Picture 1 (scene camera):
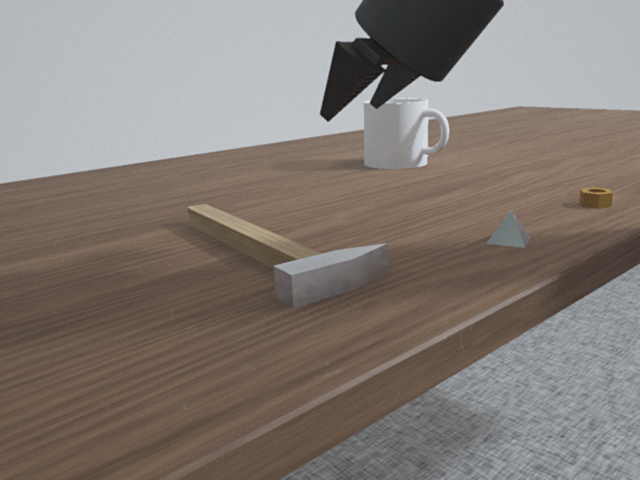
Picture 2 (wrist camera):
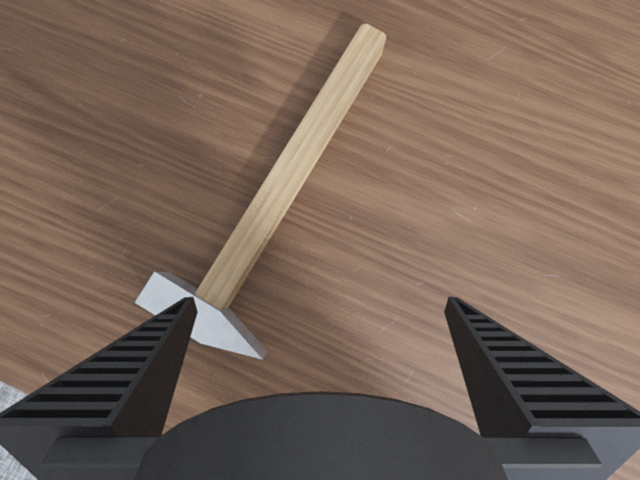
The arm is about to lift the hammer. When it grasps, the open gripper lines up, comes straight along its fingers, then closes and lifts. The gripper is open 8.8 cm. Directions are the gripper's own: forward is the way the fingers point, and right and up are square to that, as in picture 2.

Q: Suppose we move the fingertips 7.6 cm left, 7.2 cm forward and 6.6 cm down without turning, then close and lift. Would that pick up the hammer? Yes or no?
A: Yes

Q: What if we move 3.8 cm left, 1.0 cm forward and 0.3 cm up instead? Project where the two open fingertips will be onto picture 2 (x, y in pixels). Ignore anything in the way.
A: [99, 278] and [336, 278]

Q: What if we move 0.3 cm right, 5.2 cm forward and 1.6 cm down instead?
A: [239, 252] and [413, 252]

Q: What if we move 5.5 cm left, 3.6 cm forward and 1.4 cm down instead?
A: [107, 270] and [297, 270]

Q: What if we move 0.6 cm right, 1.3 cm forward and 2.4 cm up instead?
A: [209, 226] and [464, 226]
